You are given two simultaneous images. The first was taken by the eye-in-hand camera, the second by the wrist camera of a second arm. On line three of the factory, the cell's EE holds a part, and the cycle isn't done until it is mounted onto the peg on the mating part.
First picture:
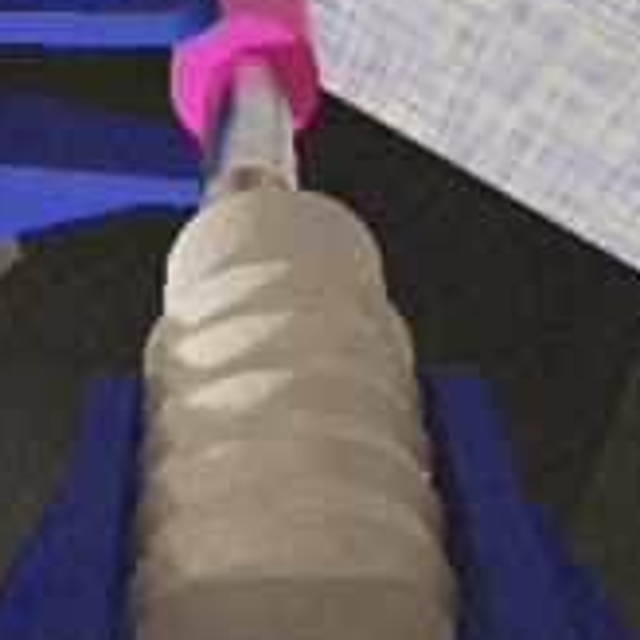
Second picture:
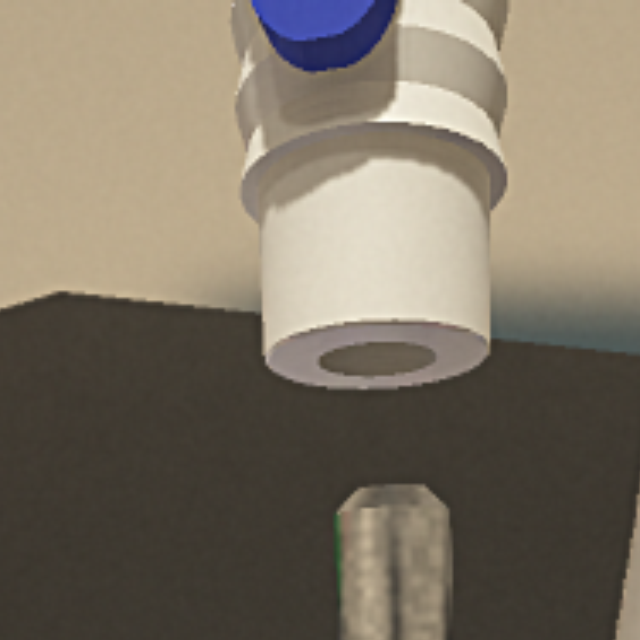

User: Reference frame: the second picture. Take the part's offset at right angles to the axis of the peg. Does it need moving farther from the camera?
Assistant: No.
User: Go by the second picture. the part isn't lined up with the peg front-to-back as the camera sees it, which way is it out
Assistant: back, away from the camera
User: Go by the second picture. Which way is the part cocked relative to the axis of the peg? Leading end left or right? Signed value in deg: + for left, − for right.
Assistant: 0
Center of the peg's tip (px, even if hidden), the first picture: (248, 221)
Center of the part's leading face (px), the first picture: (273, 278)
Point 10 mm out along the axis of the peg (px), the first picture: (250, 281)
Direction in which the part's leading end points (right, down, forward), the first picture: [0.00, -0.72, 0.69]
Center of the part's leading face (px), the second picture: (377, 360)
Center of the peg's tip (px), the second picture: (391, 489)
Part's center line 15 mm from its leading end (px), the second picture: (372, 169)
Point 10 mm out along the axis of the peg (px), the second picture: (388, 368)
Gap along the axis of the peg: 11 mm
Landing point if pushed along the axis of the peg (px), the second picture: (381, 494)
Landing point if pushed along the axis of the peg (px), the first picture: (270, 210)
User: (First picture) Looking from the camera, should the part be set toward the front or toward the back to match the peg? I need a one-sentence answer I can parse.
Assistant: It should be set toward the back.
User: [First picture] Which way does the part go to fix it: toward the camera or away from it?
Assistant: Away from the camera, 1 mm.
